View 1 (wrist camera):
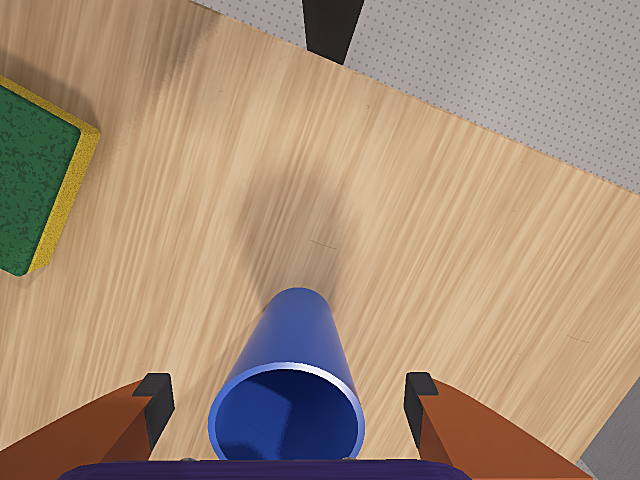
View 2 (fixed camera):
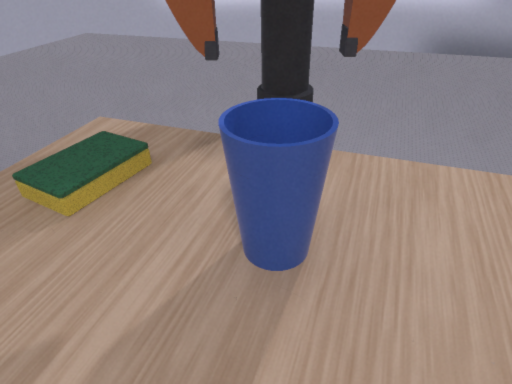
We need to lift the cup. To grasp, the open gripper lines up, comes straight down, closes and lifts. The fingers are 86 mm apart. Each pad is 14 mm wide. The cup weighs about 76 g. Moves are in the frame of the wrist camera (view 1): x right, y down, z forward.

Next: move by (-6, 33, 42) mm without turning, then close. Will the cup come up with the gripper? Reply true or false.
true

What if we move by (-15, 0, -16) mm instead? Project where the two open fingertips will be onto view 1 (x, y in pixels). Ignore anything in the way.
(103, 414) and (369, 412)
